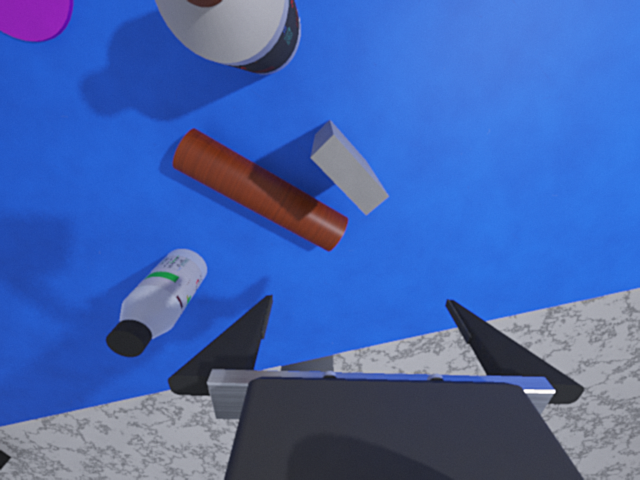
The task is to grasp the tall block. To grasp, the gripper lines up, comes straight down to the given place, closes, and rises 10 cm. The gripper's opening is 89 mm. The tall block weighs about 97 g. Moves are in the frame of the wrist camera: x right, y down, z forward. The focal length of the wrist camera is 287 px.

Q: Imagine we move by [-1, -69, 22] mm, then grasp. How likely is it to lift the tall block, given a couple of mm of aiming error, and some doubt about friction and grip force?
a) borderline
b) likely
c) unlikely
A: c

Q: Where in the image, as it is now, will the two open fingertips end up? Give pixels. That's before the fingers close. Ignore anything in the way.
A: [277, 174] and [427, 178]
